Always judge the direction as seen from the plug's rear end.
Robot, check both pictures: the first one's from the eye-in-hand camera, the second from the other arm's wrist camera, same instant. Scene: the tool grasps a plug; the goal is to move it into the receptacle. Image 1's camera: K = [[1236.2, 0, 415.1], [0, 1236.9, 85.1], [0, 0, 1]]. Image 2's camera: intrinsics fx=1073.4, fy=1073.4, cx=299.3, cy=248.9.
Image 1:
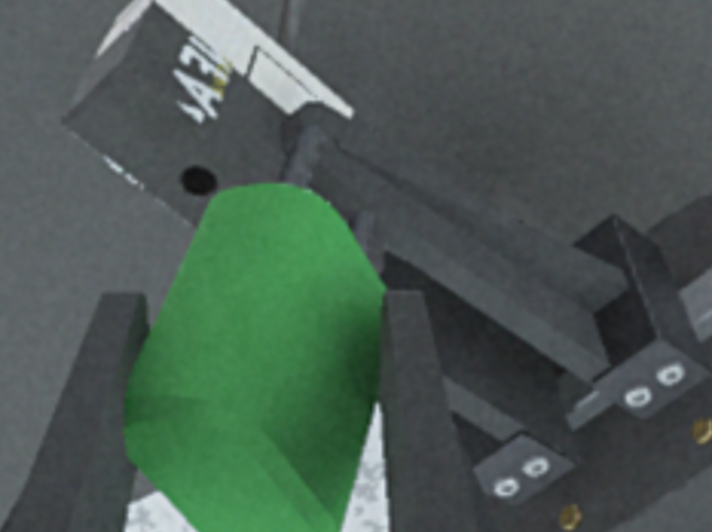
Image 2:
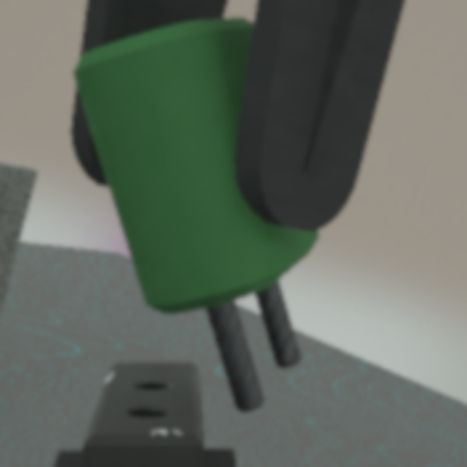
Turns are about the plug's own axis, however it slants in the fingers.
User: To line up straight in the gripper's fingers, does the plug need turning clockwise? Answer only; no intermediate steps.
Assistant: yes

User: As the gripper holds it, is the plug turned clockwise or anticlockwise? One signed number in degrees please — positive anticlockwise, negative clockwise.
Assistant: +27
